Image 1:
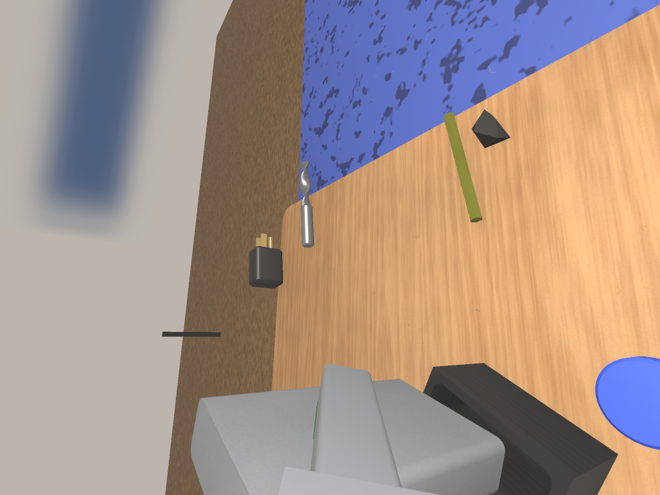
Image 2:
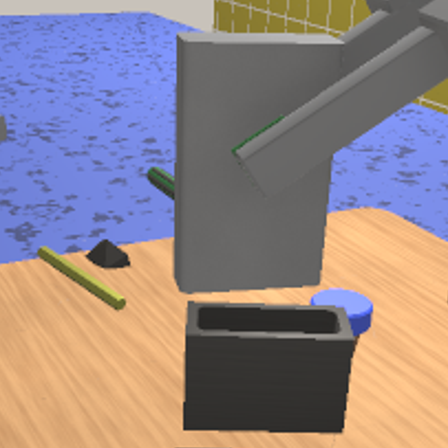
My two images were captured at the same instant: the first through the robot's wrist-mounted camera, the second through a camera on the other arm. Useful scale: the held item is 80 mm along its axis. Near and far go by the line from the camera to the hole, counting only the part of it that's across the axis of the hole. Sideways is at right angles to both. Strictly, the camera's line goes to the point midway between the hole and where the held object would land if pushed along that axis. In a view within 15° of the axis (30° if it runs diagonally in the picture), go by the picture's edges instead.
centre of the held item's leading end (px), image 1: (437, 427)
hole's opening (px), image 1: (477, 441)
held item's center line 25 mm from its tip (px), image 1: (388, 438)
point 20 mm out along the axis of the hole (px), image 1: (443, 451)
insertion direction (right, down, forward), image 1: [0.81, 0.15, 0.56]
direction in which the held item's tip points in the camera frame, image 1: [0.81, 0.15, 0.56]
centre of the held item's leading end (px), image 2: (246, 279)
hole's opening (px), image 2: (268, 319)
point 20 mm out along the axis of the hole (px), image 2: (272, 267)
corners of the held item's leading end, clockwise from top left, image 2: (171, 272), (307, 265), (322, 285), (180, 294)
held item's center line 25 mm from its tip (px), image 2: (250, 210)
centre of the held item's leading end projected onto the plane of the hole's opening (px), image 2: (244, 316)
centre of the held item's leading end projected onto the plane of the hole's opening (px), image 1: (461, 421)

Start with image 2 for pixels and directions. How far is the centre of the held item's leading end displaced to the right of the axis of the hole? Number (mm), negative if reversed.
-8.3

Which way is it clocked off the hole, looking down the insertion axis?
Counterclockwise

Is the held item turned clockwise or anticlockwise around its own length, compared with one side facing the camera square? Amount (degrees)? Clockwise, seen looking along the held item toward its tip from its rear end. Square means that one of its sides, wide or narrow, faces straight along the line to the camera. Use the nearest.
15 degrees anticlockwise
